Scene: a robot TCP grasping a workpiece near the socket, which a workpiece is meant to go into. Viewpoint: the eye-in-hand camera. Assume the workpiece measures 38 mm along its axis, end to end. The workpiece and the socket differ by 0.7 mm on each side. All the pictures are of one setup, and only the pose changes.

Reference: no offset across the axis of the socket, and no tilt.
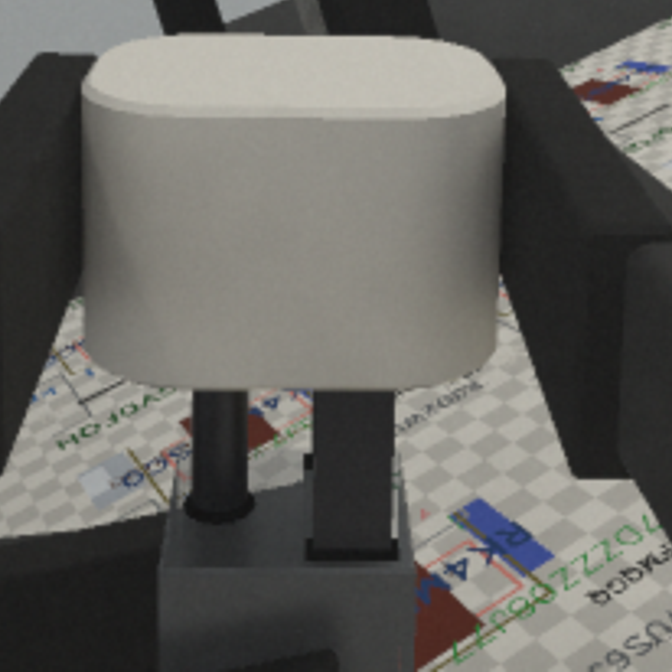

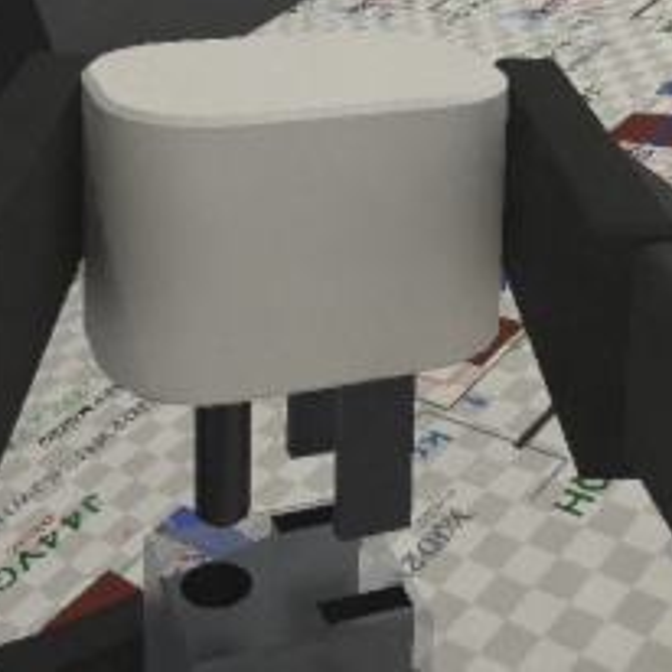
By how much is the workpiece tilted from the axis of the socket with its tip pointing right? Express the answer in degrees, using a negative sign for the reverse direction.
0

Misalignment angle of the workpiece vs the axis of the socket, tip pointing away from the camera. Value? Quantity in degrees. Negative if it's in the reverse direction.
0

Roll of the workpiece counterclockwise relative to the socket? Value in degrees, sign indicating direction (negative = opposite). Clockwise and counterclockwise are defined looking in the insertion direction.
0

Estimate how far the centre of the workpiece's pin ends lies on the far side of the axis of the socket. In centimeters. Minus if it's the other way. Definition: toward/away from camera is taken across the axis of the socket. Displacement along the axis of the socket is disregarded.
-0.01

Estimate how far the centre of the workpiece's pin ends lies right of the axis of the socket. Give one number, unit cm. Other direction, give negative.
0.05

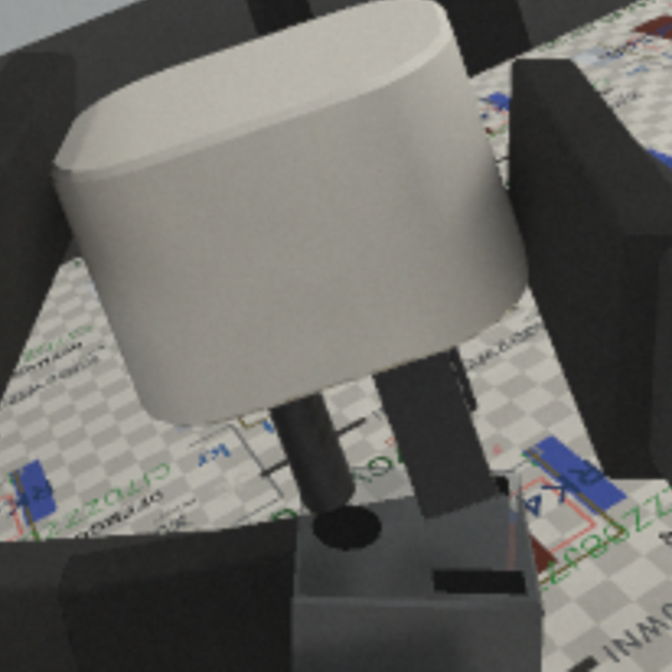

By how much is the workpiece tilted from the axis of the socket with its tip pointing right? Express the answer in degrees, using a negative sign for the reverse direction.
20

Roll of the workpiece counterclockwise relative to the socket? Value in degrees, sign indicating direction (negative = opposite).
3

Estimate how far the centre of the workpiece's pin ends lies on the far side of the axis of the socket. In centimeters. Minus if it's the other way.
-0.09

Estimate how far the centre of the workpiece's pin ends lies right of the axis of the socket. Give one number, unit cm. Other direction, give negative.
-0.17

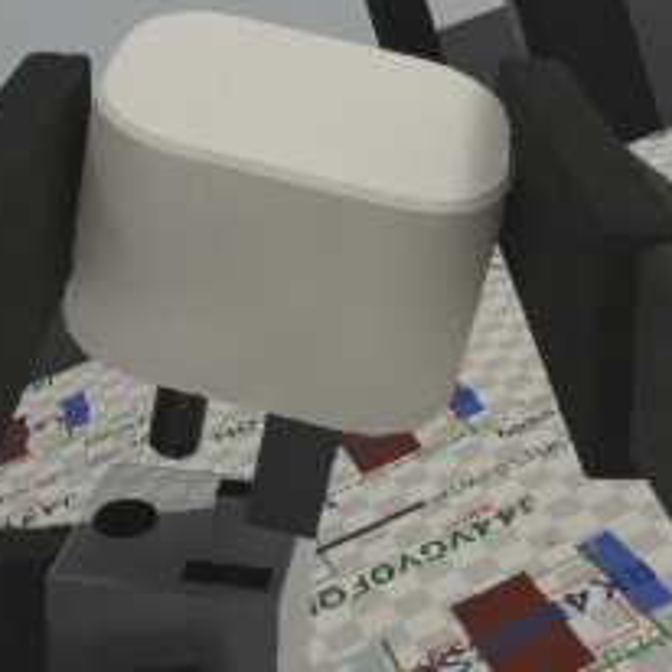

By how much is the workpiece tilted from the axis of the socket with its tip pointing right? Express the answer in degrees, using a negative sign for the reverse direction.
-9

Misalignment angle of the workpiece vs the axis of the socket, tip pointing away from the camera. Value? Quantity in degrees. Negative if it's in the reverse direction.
14

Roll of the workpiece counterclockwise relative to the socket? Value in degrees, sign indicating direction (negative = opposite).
2

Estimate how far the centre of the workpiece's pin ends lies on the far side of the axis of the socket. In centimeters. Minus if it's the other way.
-0.11

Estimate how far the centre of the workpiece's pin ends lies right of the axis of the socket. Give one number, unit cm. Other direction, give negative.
0.44

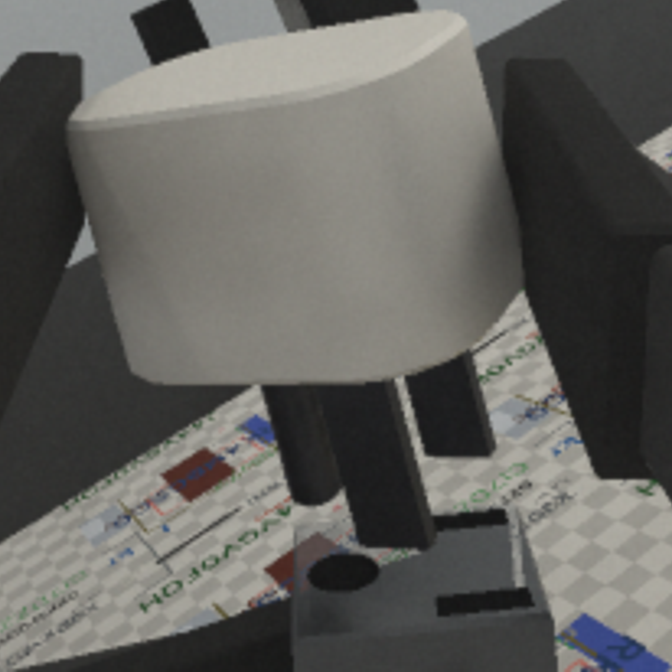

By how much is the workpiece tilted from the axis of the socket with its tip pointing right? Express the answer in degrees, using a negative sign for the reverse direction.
10

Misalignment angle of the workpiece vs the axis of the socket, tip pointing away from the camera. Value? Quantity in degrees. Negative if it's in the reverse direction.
2

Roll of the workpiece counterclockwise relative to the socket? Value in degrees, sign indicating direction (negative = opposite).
-30

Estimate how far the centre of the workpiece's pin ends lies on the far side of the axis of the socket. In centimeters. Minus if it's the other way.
0.00

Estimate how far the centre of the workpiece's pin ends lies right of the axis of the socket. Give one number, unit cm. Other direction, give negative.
-0.24

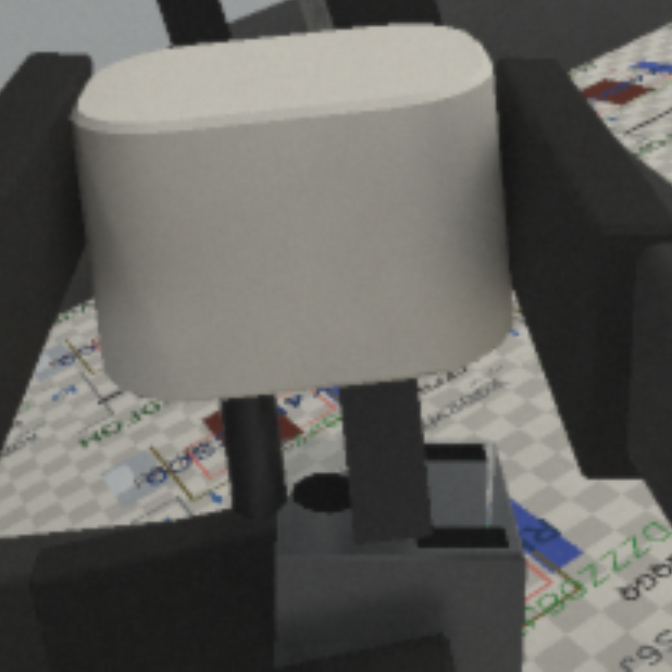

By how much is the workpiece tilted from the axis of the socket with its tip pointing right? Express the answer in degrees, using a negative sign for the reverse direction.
7

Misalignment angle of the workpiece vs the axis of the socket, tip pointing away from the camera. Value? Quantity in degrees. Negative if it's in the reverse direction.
1

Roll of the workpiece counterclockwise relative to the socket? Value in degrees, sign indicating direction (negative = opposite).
0

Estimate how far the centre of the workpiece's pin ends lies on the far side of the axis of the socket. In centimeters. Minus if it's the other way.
-0.29

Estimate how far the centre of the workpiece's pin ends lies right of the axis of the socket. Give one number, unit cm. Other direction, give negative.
-0.56
